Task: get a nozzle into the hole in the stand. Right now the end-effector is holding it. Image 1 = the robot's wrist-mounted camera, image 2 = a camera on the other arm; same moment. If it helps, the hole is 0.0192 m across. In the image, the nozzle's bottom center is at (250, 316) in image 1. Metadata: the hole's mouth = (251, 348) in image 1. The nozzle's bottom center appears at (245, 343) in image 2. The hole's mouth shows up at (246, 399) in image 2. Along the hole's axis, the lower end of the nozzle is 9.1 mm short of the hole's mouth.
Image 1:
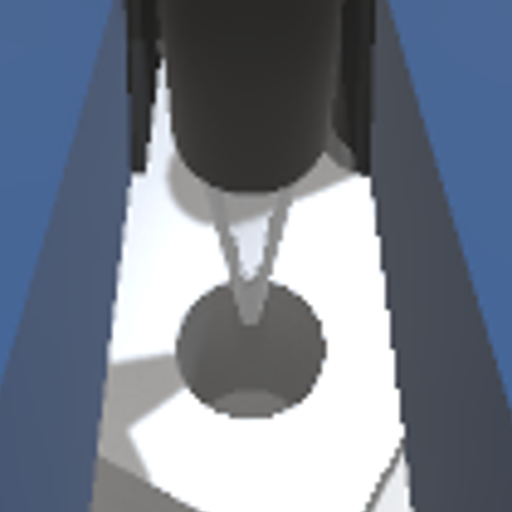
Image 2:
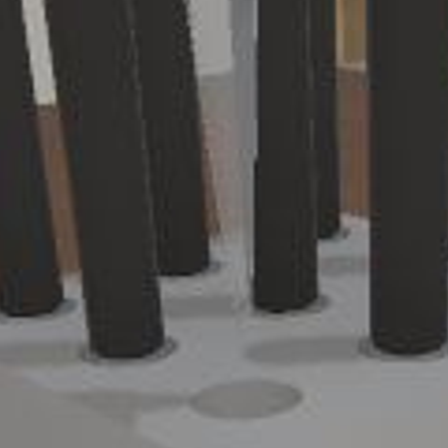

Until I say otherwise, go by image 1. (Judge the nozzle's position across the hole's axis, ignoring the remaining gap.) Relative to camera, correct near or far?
Near
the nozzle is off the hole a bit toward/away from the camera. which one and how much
away, 1.2 mm
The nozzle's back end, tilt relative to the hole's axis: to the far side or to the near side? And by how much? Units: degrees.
0°
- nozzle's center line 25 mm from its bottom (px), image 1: (250, 244)
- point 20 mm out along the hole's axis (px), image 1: (251, 297)
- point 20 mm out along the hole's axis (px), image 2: (238, 279)
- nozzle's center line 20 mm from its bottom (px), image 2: (236, 218)
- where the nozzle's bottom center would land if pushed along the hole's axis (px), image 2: (248, 396)
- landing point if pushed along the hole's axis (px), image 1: (250, 339)
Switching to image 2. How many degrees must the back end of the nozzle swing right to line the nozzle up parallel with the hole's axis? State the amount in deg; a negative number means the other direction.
0
